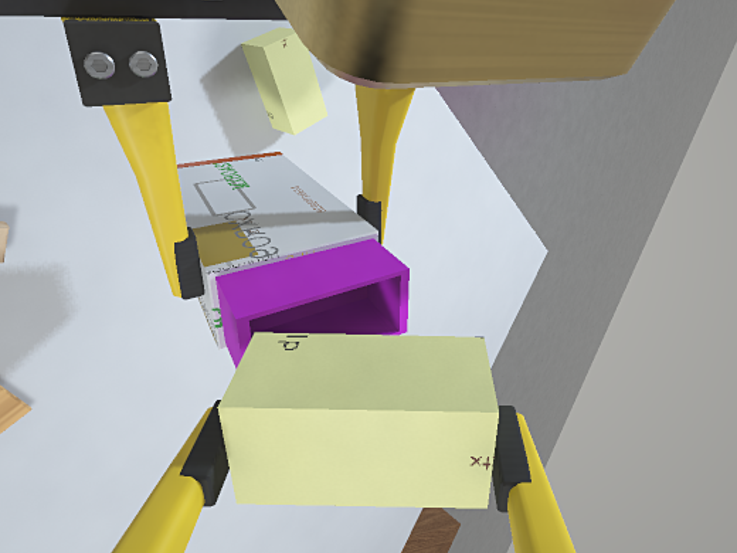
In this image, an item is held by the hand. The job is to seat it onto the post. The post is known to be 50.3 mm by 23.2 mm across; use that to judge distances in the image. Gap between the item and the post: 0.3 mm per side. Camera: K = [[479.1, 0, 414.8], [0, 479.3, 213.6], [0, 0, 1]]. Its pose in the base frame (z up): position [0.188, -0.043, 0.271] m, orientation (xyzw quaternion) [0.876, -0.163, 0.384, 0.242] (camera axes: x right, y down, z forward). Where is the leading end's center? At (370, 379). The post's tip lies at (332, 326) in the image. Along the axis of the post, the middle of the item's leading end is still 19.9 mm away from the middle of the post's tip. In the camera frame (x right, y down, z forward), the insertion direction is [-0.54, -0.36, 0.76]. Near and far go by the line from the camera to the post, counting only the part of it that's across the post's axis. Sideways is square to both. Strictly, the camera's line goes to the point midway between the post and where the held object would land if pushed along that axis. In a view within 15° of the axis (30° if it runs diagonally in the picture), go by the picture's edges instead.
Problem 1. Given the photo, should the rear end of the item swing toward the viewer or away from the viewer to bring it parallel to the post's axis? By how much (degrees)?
Away, 16°

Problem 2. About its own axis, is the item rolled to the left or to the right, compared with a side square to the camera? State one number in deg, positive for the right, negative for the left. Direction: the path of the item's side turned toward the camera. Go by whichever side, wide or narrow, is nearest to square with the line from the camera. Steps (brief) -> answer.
Across its leading end, its midline runs from (261, 377) to (479, 381)
Square to the camera, that would run from (260, 367) to (477, 390)
So it's rolled about 6° to the left
So: -6

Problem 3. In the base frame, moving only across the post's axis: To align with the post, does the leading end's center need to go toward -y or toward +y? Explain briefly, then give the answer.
Move to the right ≈ 0.4 mm, along [0.93, 0.26, 0.24]
Move away from the viewer ≈ -4.2 mm, along [0.23, -0.96, 0.13]
y: 0.4 × 0.26 + -4.2 × -0.96 = 4.1 mm
So: +y

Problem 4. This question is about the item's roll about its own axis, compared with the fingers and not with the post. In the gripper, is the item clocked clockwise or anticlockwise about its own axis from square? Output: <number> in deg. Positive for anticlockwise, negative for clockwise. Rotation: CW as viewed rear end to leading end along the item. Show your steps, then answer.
Across its leading end, its midline runs from (261, 377) to (479, 381)
Square in the fingers, that would run from (261, 377) to (479, 381)
So it's rolled about 0°
So: 0

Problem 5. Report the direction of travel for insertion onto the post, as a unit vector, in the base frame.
[0.27, -0.07, -0.96]

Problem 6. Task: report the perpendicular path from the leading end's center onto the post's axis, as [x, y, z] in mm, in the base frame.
[-0.6, 4.2, -0.5]

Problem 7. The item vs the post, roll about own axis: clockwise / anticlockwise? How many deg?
Anticlockwise, 1°

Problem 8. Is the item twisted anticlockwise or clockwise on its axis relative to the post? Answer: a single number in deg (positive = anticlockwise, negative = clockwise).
1

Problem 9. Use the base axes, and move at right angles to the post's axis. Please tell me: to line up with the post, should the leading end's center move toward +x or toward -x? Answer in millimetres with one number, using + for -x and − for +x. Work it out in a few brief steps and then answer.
Move to the right ≈ 0.4 mm, along [0.93, 0.26, 0.24]
Move away from the viewer ≈ -4.2 mm, along [0.23, -0.96, 0.13]
x: 0.4 × 0.93 + -4.2 × 0.23 = -0.6 mm
So: 0.6

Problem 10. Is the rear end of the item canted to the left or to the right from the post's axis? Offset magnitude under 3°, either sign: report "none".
Left

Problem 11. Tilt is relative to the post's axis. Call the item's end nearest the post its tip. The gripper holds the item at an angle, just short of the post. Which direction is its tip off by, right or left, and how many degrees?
Right, 29 degrees

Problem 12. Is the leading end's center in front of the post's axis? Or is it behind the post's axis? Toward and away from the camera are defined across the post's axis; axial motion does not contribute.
Behind

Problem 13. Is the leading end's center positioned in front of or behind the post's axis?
Behind

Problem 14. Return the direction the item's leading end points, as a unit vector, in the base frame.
[0.74, -0.17, -0.65]

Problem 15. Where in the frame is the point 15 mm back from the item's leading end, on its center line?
(364, 427)

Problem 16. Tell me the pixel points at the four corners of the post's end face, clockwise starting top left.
(235, 319), (409, 268), (407, 332), (245, 391)

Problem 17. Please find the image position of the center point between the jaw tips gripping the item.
(366, 415)

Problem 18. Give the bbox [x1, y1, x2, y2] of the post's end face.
[235, 268, 409, 391]

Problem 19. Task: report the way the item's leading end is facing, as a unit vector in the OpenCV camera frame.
[0.00, -0.40, 0.91]

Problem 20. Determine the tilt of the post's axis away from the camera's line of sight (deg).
42°

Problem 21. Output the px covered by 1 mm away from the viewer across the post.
2.6

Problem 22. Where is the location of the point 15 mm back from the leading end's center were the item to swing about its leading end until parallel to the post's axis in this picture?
(401, 419)

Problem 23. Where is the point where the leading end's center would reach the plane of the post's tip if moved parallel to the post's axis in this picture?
(338, 336)
